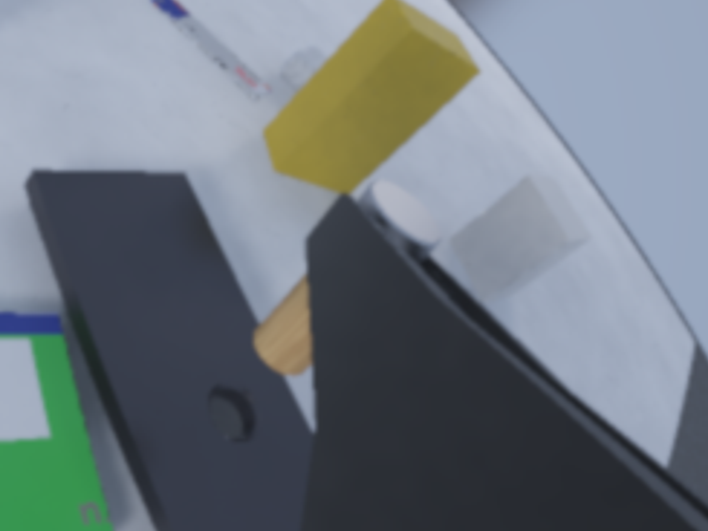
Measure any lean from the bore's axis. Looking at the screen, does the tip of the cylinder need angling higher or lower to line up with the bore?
Higher

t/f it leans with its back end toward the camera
false

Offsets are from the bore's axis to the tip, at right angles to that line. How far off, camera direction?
12 mm too close to the camera.
